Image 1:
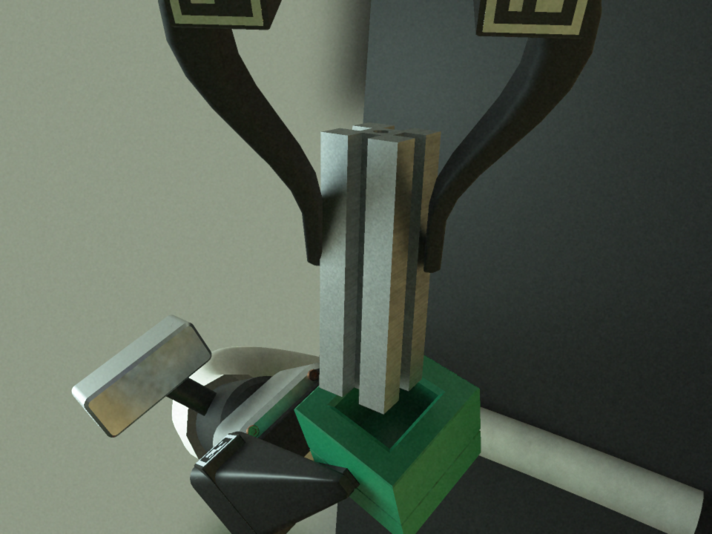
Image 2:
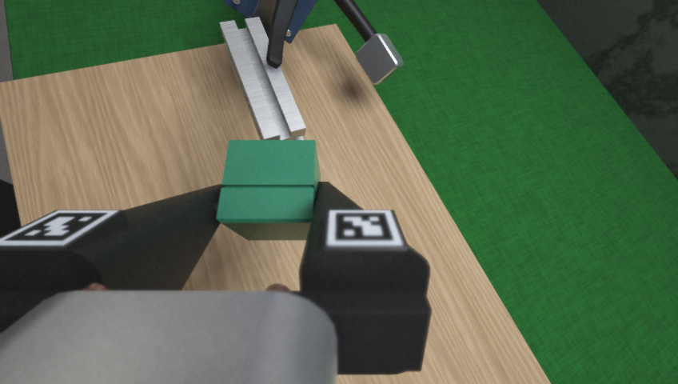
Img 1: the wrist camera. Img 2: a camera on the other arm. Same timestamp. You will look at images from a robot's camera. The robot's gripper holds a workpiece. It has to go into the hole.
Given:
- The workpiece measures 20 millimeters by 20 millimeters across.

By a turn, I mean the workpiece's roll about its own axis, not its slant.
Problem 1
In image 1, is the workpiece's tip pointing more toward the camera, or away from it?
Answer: Away

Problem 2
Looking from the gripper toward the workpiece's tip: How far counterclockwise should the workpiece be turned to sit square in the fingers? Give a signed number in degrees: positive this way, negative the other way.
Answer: +28
